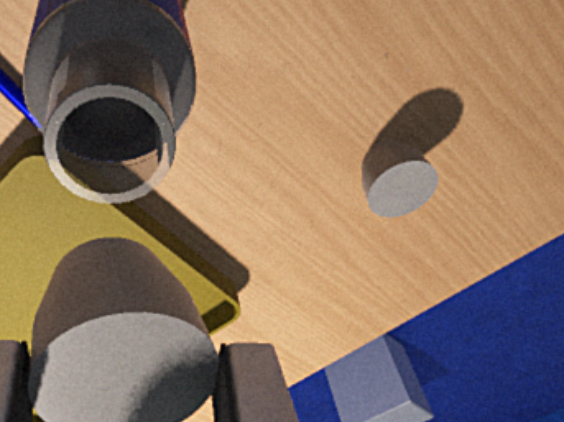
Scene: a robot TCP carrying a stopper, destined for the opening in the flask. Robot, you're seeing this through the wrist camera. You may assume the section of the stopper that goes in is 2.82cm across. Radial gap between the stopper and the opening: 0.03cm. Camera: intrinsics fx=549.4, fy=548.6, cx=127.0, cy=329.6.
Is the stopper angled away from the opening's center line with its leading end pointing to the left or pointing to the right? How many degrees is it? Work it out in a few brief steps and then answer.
Leading end at (108, 284)
20 mm back along its center line: (121, 361)
If it were straight, that would be at (107, 370)
The difference has a component of 14.1 px to the right
At about 6.16 px/mm, that's 14.1 / 6.16 = 2.3 mm
Its rear end leans asin(2.3 / 20) = 7° that way, so its leading end points to the left
=> left, 7 degrees

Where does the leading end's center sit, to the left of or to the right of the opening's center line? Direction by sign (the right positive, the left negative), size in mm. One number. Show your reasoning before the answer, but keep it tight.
Leading end at (108, 284), opening at (109, 149)
Gap along the axis ≈ 59.4 mm
Pushed straight in, it lands at (109, 123)
Its miss has a component of 0.7 px to the left
Scale that way ≈ 3.8 px/mm
Offset = 0.7 / 3.8 = 0.2 mm
=> -0.2

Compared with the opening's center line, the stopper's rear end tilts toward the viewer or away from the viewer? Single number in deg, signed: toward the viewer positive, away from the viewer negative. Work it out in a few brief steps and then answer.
Leading end at (108, 284)
20 mm back along its center line: (121, 361)
If it were straight, that would be at (107, 370)
The difference has a component of 7.2 px toward the viewer
At about 3.73 px/mm, that's 7.2 / 3.73 = 1.9 mm
Its rear end leans asin(1.9 / 20) = 5° that way, so its leading end points away from the viewer
=> 5

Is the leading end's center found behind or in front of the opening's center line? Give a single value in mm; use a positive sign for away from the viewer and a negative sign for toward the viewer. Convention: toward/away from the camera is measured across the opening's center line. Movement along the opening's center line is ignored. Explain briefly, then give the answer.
Leading end at (108, 284), opening at (109, 149)
Gap along the axis ≈ 59.4 mm
Pushed straight in, it lands at (109, 123)
Its miss has a component of 25.6 px toward the viewer
Scale that way ≈ 3.5 px/mm
Offset = 25.6 / 3.5 = 7.3 mm
=> -7.3
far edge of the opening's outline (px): (109, 194)
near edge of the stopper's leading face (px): (107, 237)
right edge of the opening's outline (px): (163, 150)
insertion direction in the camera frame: [-0.02, -0.76, 0.66]
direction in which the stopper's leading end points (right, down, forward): [-0.14, -0.68, 0.72]
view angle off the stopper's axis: 39 degrees
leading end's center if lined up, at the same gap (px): (108, 311)
